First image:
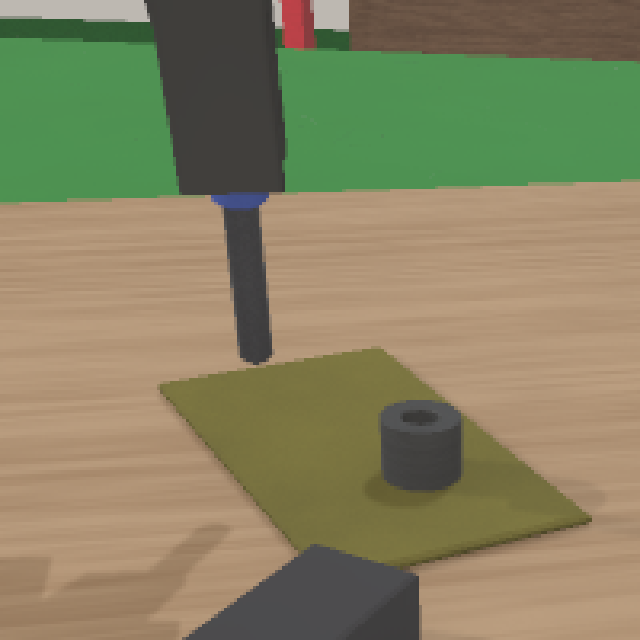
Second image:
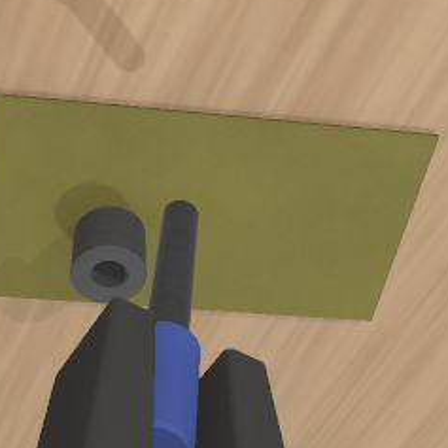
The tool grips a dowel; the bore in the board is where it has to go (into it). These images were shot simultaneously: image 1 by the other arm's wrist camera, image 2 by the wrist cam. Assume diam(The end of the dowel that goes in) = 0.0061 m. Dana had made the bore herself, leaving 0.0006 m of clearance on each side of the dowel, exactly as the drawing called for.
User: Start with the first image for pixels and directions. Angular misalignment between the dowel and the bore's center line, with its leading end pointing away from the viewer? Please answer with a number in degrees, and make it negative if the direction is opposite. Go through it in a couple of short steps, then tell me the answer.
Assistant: If it were straight, the dowel would be seen about 69° from end-on
It's seen about 60° from end-on
Its tail end leans 69 - 60 = 9° toward the viewer, so its leading end points away from the viewer
=> 9
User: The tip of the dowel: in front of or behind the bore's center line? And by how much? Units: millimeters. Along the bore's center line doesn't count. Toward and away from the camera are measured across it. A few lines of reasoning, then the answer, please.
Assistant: The first image: leading end at [256, 357], bore at [420, 416]
The second image: leading end at [181, 212], bore at [108, 275]
Let g be the gap along the axis, d the offset away from the first image's camera, and s the offset to the right in the first image
s ≈ -29.6 mm
In the first image it looks 10.3 mm out along the axis: 0.92 g + 0.4 d + 0.02 s = 10.3
In the second image it looks 12.1 mm across the axis (right is positive): 0.9 d - 0.44 s = 12.1
Solving: g = 12.3 mm, d = -1.0 mm
=> in front, 1.0 mm
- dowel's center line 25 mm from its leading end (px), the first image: [242, 223]
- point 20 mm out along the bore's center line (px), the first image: [418, 311]
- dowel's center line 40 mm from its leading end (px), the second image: [156, 418]
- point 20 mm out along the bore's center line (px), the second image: [105, 360]
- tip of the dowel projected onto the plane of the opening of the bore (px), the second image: [176, 168]
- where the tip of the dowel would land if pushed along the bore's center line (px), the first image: [262, 422]
